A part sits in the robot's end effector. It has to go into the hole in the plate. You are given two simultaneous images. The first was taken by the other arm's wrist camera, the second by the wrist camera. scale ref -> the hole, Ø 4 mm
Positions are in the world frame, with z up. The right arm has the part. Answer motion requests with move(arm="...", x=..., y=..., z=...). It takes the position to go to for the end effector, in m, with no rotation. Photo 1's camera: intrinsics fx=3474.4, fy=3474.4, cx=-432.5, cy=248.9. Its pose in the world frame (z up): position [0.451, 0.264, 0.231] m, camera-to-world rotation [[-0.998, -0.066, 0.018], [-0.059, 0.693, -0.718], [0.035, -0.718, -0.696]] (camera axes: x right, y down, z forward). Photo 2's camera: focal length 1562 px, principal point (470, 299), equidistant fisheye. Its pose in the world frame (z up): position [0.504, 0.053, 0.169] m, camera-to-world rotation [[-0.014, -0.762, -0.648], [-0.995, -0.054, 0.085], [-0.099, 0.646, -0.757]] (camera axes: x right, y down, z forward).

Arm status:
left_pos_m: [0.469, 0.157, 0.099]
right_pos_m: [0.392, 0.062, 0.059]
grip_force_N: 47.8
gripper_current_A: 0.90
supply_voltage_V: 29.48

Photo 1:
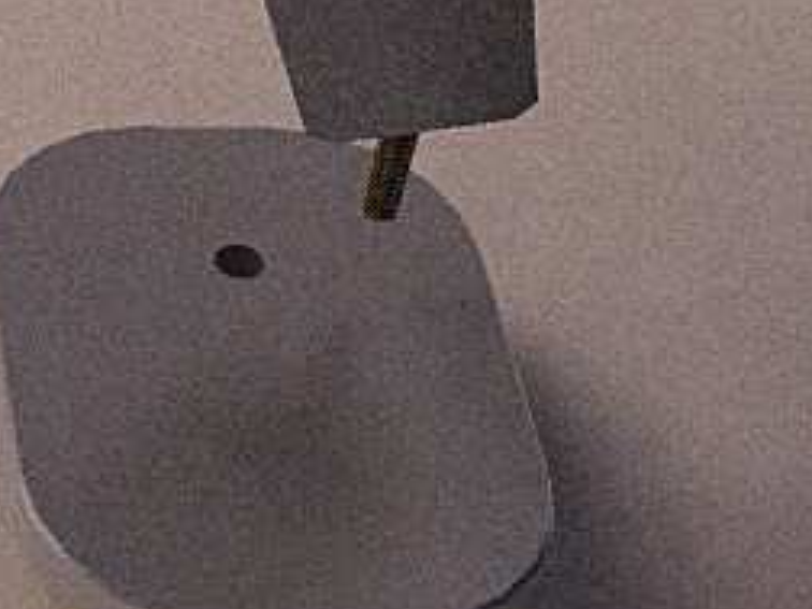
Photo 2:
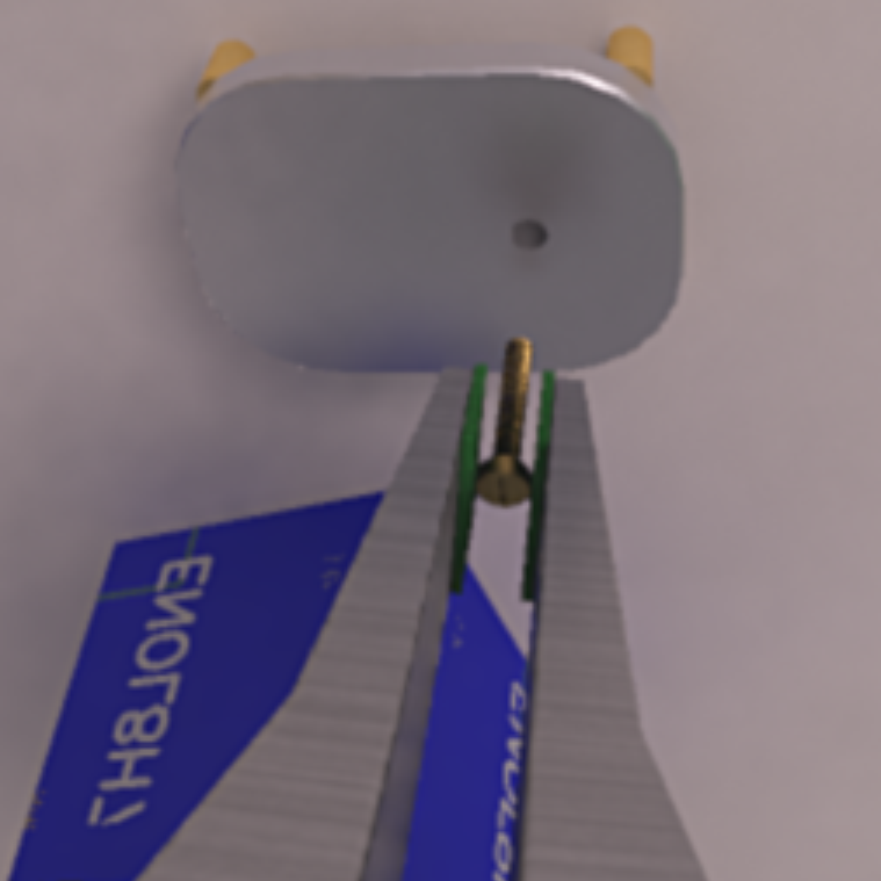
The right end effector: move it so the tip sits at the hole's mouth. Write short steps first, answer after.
Now at [0.392, 0.062, 0.059]
Move by [0.010, 0.000, -0.007]
x: 0.392 + 0.010 = 0.402
y: 0.062 + 0.000 = 0.062
z: 0.059 - 0.007 = 0.052
=> move(arm="right", x=0.402, y=0.062, z=0.052)
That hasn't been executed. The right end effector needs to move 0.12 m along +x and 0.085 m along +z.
move(arm="right", x=0.512, y=0.062, z=0.144)
